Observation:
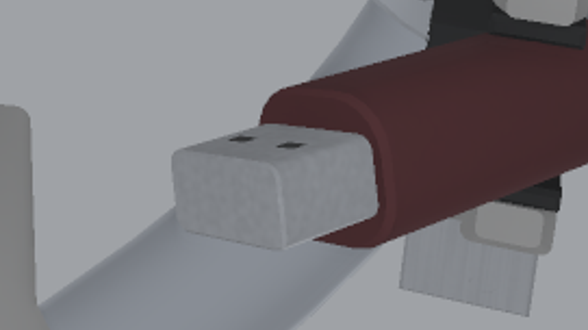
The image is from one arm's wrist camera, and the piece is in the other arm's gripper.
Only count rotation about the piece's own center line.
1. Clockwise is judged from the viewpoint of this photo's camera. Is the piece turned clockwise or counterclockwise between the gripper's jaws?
Counterclockwise
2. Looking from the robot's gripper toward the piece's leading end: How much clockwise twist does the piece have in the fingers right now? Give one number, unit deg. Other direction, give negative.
17
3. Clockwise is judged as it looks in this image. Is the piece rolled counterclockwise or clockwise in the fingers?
Counterclockwise
